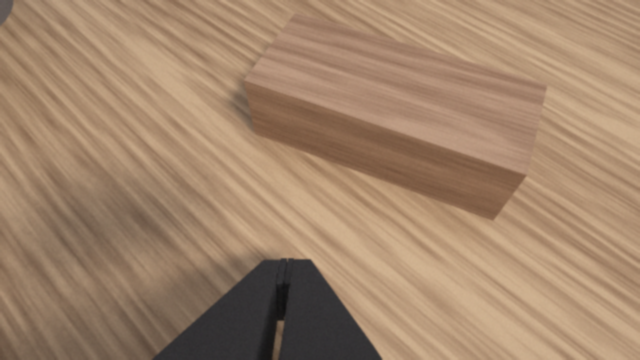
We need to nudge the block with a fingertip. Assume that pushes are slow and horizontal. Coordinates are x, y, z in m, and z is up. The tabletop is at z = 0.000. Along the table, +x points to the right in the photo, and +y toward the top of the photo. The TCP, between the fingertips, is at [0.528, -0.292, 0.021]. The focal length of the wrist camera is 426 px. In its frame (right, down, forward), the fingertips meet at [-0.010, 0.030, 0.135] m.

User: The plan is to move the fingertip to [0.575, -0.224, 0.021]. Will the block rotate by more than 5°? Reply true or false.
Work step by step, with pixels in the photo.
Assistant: The push goes from [288, 275] to [411, 112].
In the photo, it goes mostly up.
The center of mass is at [389, 110]. Projected to the push's height, it's at [390, 103].
The push's line passes right of the center of mass.
Pushing up, right of the center of mass, turns it counterclockwise.
Answer: true
